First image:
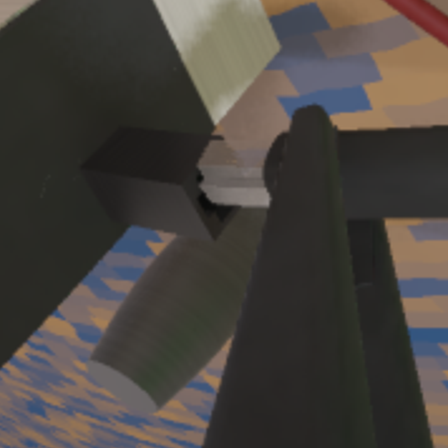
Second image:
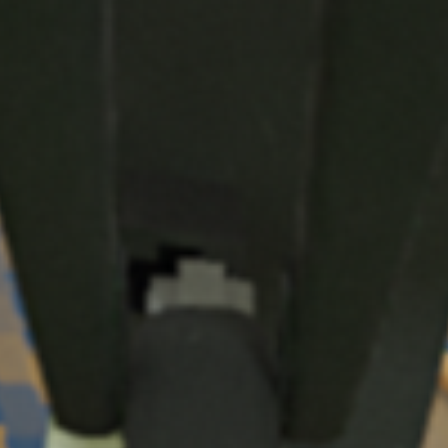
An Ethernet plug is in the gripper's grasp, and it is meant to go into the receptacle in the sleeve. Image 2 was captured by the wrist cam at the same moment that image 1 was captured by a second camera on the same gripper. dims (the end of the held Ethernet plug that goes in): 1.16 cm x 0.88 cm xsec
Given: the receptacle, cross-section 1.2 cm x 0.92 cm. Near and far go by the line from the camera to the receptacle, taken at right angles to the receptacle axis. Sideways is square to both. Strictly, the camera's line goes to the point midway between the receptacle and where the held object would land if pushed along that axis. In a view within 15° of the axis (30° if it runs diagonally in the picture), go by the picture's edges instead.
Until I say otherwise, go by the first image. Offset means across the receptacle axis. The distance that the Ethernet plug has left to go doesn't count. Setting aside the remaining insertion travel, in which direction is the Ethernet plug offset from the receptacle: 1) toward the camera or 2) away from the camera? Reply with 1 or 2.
1

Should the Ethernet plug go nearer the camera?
No

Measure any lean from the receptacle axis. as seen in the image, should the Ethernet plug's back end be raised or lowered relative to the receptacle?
it should be lowered.

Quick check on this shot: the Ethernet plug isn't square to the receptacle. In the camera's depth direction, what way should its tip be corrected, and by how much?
Away from the camera, 4°

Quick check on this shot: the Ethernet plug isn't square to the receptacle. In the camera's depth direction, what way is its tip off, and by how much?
Toward the camera, 4°

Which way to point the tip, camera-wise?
Away from the camera.

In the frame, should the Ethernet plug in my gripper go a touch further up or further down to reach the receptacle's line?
down

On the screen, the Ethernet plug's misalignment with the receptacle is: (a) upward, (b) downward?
(a) upward

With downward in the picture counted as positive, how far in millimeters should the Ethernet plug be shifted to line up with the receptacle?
+3.1 mm

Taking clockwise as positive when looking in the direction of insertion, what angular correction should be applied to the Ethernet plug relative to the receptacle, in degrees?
7°

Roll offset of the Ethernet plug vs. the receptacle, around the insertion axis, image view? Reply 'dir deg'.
ccw 7
